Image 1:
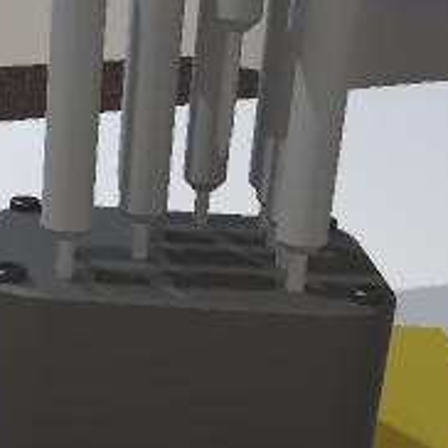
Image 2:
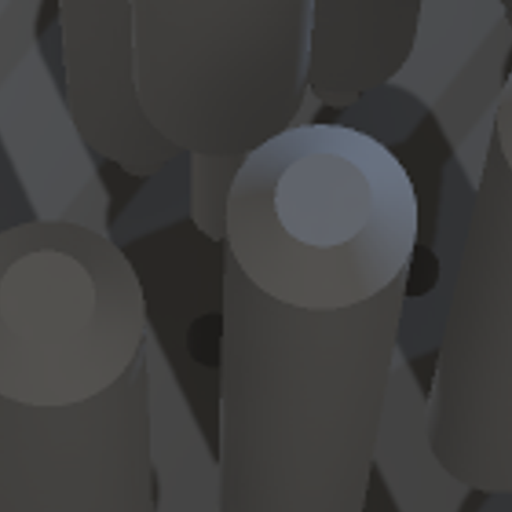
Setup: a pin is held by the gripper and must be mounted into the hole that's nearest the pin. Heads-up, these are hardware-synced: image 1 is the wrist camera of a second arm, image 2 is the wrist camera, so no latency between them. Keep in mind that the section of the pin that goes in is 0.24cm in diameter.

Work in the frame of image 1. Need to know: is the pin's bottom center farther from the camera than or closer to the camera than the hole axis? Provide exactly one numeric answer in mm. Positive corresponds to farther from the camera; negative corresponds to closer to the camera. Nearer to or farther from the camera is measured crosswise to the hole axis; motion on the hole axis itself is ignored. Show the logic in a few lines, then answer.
Image 1: bottom at (221, 159), hole at (211, 260)
Image 2: bottom at (216, 237), hole at (213, 340)
Let g be the gap along the axis, d the offset away from image 1's camera, and s the offset to the right in image 1
s ≈ 0.0 mm
In image 1 it looks 14.8 mm out along the axis: 0.96 g + 0.29 d = 14.8
In image 2 it looks 0.0 mm across the axis (right is positive): 0.97 d + 0.25 s = 0.0
Solving: g = 15.4 mm, d = 0.0 mm
Answer: 0.0
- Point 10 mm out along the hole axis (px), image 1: (217, 195)
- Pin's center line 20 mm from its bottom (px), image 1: (236, 17)
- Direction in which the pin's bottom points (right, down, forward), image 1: [-0.06, 0.93, 0.36]
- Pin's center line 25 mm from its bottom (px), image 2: (221, 24)
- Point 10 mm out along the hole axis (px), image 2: (215, 276)
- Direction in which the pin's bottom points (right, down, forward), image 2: [0.01, 0.13, 0.99]
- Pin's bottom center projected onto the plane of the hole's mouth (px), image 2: (214, 339)
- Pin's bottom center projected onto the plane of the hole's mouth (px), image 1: (211, 260)
